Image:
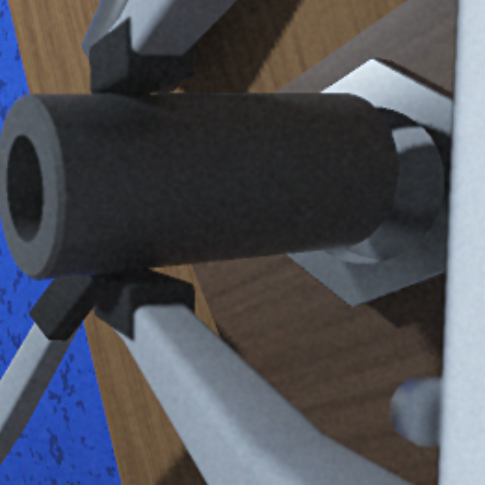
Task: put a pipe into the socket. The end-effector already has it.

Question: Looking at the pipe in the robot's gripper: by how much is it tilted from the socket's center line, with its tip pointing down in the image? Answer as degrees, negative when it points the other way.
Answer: -1
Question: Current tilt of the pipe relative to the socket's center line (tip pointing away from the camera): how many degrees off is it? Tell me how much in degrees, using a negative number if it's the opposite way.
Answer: -19
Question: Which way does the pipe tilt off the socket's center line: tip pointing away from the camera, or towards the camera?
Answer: towards
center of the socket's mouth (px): [361, 186]
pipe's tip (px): [334, 171]
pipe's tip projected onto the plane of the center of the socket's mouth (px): [360, 171]
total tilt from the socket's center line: 19°
